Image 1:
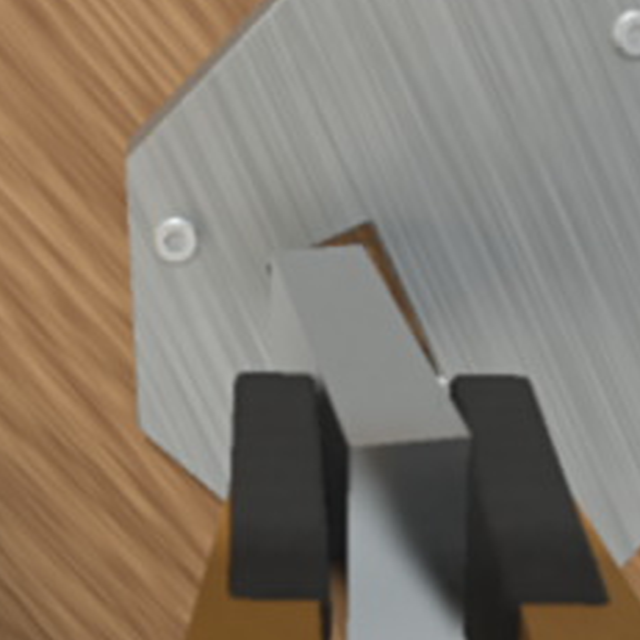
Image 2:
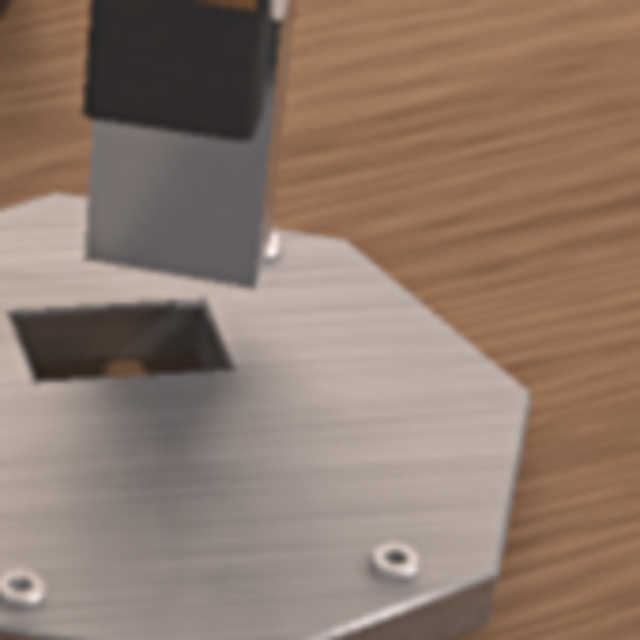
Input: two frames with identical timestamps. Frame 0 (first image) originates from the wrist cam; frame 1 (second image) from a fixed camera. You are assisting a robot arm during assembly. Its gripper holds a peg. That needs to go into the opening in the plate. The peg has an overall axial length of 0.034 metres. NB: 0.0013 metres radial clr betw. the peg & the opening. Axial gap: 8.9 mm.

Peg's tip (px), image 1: [316, 329]
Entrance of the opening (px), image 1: [357, 324]
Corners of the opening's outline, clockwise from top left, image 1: [271, 267], [370, 223], [442, 379], [344, 422]
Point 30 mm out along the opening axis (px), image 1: [405, 490]
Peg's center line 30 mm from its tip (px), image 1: [394, 512]
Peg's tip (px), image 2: [178, 245]
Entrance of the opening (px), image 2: [120, 340]
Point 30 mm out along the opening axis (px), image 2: [146, 91]
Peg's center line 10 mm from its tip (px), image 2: [185, 169]
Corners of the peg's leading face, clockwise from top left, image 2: [102, 201], [272, 231], [255, 290], [83, 260]
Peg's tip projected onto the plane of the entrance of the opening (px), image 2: [170, 317]
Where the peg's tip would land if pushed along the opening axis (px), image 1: [307, 289]
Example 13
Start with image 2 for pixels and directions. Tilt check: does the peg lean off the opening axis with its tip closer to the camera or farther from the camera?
Farther
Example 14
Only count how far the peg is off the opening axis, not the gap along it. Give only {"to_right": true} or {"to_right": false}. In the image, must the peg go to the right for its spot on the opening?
{"to_right": false}
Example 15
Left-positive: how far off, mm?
-4.9 mm
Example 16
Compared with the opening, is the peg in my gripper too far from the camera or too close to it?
It's too far from the camera.
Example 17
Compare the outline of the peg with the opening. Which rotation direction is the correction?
Counterclockwise
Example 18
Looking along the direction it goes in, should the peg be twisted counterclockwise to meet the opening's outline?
Yes.
